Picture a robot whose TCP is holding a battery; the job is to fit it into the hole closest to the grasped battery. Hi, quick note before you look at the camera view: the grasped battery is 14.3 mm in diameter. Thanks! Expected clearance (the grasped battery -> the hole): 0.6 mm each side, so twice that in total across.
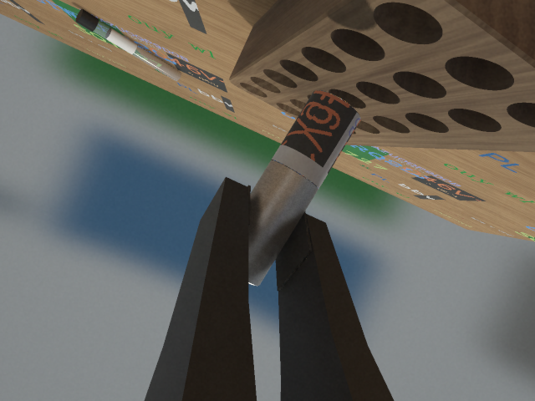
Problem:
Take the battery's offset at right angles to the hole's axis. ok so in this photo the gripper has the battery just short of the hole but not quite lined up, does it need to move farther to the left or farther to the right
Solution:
farther to the left
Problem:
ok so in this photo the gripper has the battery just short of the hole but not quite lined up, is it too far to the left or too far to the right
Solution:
too far to the right
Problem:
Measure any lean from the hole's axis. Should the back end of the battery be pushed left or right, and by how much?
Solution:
Right, 7°
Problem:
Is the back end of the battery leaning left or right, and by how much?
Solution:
Left, 7°
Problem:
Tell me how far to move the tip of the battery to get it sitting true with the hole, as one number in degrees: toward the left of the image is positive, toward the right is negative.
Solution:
7°
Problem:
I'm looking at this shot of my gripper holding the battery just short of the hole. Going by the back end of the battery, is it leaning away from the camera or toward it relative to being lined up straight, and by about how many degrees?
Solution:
Toward the camera, 3°
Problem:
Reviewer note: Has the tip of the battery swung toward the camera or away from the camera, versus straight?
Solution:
The tip has swung 3° away from the camera.
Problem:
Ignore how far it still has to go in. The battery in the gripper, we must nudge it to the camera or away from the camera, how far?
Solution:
Away from the camera, 2.7 mm.
